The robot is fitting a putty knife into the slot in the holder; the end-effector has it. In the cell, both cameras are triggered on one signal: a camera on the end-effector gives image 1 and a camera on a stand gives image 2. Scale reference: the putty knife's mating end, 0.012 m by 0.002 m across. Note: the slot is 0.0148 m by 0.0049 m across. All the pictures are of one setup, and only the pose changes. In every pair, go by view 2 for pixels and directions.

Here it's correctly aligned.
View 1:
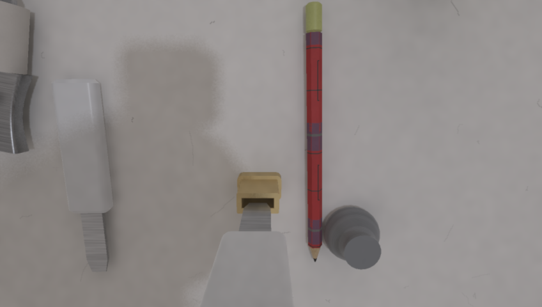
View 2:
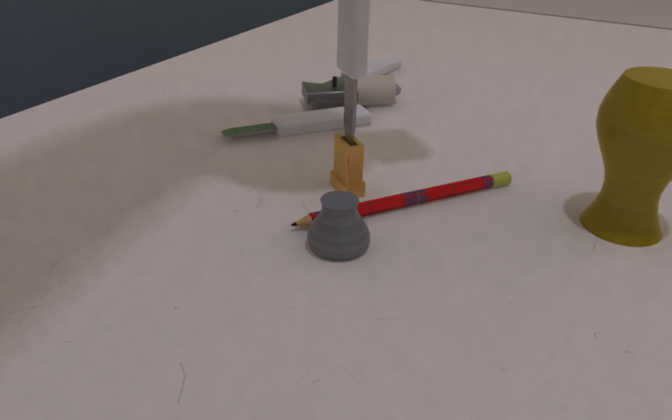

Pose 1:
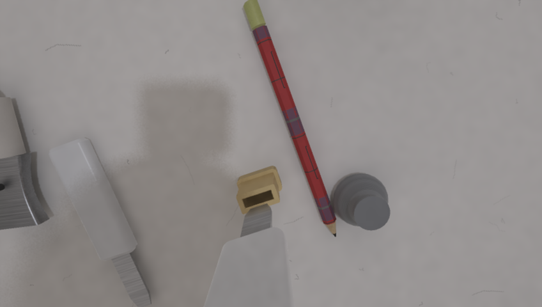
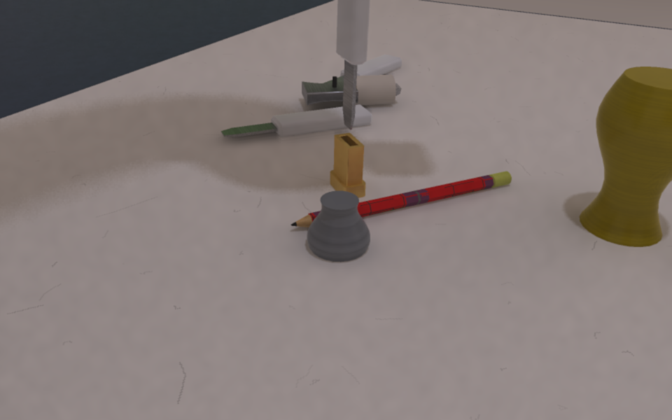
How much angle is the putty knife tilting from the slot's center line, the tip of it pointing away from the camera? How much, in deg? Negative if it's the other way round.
0
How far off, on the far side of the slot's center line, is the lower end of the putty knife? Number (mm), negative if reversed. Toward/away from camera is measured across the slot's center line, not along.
-0.8
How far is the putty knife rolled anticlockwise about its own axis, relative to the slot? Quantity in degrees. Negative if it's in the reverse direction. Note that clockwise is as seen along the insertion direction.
0
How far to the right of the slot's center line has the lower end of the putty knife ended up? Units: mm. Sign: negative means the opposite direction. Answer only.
-0.8

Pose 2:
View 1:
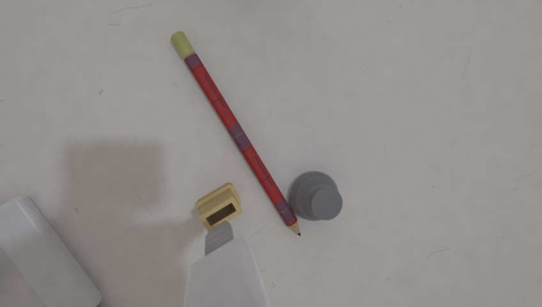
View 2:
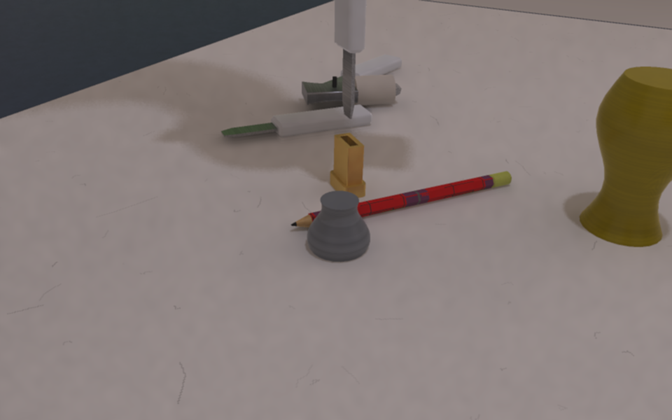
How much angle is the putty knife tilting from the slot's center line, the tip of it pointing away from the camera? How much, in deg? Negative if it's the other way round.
-1
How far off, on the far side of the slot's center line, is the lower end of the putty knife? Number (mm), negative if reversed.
2.3
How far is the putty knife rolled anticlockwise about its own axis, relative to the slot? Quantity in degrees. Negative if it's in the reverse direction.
0
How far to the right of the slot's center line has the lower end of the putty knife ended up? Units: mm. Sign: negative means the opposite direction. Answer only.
-1.1

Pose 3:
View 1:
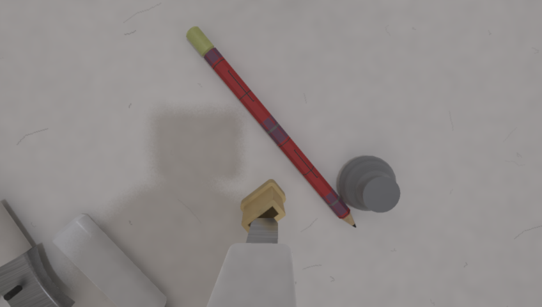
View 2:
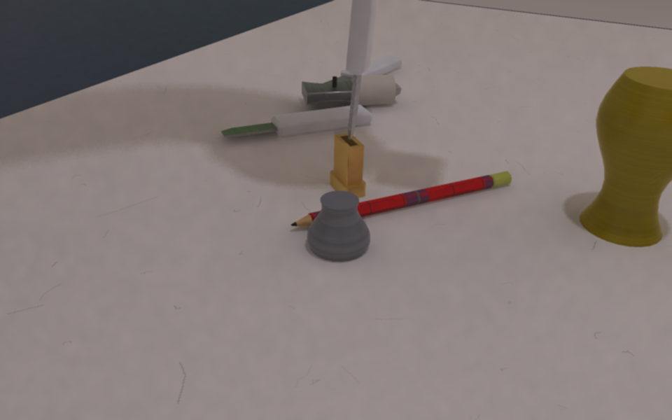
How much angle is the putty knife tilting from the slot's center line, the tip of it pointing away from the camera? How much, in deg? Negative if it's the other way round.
-3
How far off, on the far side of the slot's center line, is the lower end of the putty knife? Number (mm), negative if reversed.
-1.2
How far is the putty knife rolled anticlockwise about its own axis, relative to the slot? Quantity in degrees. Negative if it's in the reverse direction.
-38
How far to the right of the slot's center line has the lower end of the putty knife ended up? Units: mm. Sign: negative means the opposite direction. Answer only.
1.0

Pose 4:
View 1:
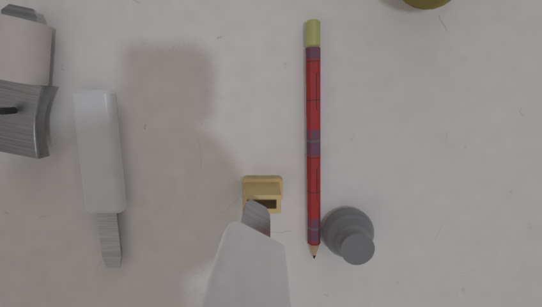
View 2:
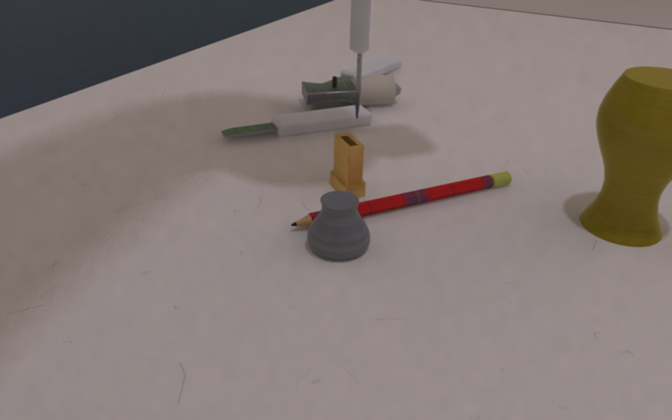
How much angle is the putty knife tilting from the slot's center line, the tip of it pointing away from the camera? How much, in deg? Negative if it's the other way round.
0
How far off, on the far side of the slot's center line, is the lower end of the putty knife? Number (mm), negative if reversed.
3.6
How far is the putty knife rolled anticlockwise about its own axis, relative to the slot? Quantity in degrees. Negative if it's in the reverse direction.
-29
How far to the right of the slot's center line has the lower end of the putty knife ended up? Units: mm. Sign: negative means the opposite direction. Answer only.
4.1
